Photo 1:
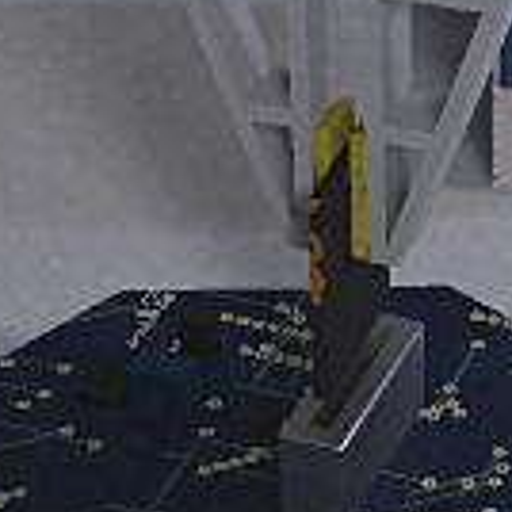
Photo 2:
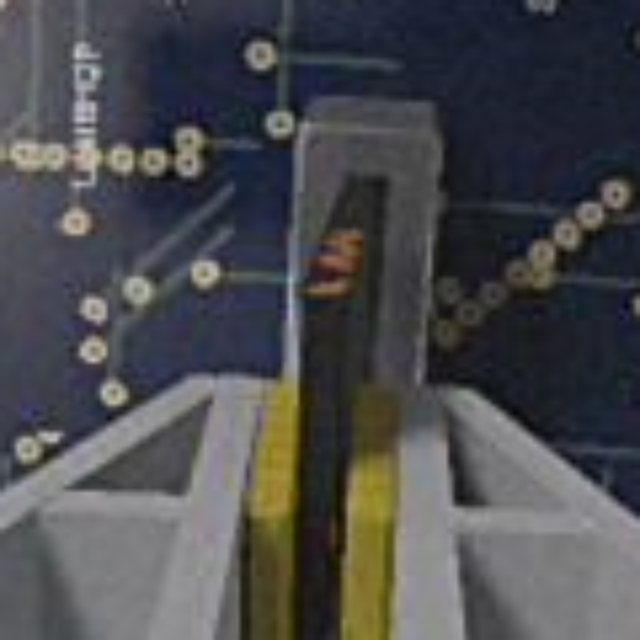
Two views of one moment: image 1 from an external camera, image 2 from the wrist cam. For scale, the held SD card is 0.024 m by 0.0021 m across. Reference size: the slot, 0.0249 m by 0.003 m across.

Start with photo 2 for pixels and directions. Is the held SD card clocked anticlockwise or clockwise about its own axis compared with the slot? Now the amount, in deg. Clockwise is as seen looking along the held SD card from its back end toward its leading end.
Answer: 1.4 degrees anticlockwise

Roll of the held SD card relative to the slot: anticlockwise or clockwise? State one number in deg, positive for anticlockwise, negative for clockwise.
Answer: +1.4

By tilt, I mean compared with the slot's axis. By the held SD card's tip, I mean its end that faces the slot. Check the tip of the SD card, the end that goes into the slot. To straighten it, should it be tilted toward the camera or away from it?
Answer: Toward the camera

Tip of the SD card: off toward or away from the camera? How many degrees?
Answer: Away, 2.2°
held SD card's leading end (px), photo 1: (352,348)
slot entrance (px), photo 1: (352,376)
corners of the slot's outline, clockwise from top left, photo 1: (375,324), (396,328), (328,430), (307,425)
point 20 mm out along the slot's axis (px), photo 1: (349,251)
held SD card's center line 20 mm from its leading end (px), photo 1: (350,225)
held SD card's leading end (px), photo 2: (348,372)
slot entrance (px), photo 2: (354,356)
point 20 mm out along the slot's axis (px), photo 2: (343,452)
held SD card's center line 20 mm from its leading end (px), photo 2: (329,460)
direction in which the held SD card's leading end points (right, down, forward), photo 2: [0.07, -0.32, 0.94]
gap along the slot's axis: 5 mm
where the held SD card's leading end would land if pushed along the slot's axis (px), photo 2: (350,351)
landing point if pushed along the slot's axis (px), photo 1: (353,377)
